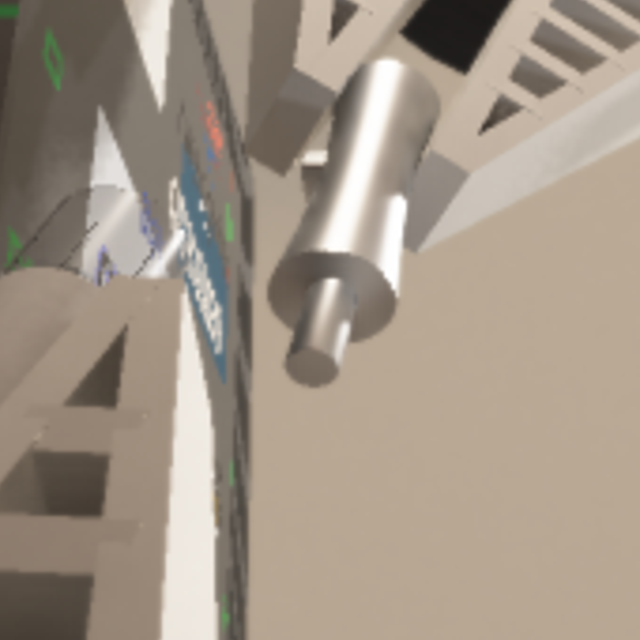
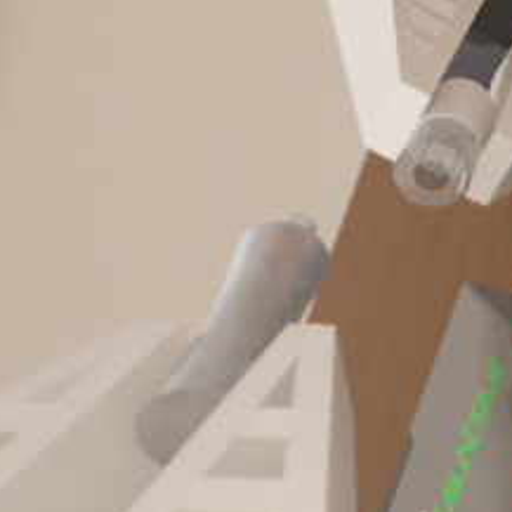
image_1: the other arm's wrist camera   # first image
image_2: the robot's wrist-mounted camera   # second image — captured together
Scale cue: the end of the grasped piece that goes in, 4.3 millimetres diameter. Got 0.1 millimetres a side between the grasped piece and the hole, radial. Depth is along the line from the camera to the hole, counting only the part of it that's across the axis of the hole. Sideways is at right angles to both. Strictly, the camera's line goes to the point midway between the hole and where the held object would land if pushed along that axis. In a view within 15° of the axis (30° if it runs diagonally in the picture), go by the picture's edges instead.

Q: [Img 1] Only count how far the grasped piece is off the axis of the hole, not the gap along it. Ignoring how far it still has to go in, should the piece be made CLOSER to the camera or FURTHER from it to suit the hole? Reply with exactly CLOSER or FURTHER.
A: CLOSER

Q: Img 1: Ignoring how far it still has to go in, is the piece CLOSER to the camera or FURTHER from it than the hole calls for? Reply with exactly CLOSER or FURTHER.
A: FURTHER

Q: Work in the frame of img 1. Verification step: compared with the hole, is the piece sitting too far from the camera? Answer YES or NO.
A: YES

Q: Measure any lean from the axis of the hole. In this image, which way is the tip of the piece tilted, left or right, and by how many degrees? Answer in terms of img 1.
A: Right, 6.0 degrees

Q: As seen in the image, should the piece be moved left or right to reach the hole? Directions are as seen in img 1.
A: Left

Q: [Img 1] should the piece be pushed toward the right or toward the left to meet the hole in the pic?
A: toward the left

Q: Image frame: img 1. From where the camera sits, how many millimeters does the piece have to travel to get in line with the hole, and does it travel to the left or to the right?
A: 16.8 mm, to the left
